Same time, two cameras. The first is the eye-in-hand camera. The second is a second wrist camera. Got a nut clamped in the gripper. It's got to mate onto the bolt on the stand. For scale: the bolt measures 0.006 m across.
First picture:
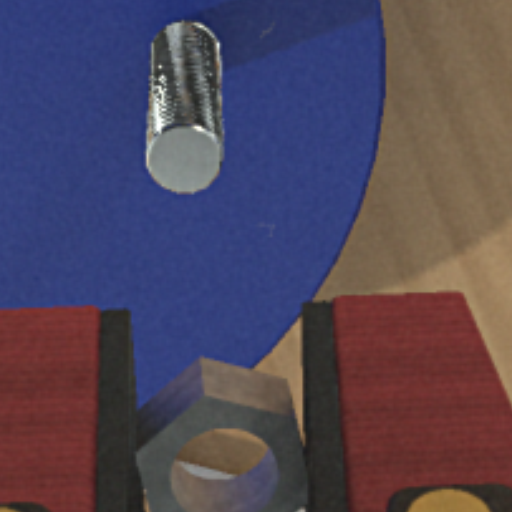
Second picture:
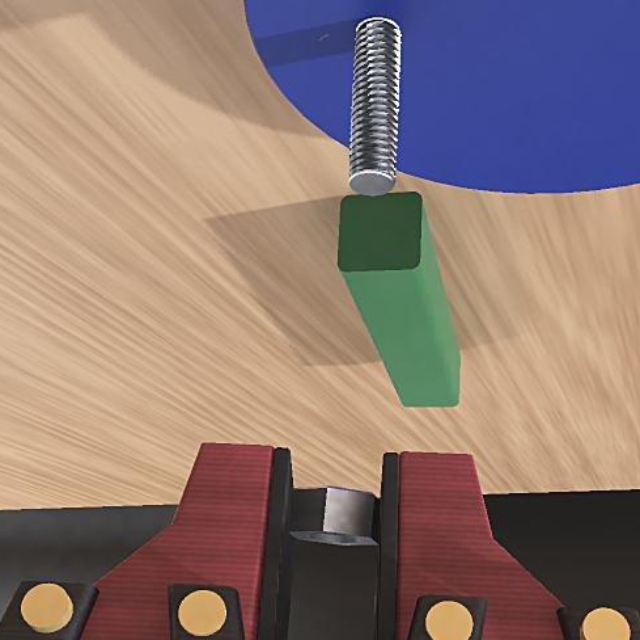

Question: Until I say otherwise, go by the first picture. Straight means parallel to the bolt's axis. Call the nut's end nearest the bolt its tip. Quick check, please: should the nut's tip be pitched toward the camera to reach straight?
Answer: Yes
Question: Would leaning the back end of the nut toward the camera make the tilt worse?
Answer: Yes
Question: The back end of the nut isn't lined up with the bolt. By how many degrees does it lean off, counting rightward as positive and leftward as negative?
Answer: +2.7°
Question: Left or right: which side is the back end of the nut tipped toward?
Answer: Right
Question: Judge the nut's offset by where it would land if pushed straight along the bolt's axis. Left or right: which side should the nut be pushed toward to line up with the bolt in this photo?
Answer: left
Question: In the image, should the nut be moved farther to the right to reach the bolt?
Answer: No
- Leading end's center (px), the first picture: [219, 433]
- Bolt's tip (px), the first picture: [184, 159]
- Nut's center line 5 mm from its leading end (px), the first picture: [224, 475]
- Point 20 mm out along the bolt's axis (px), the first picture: [183, 283]
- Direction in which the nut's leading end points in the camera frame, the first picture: [-0.07, -0.31, 0.95]
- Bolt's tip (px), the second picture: [371, 184]
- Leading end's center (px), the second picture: [337, 494]
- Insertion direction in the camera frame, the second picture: [0.04, -0.98, 0.20]
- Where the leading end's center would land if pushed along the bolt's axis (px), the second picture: [353, 182]
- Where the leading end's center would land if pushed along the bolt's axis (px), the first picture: [214, 161]
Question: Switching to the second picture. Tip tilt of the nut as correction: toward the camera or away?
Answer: As correction, the tip should be tilted 2.0° away from the camera.
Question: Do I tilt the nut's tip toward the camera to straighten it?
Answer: No.
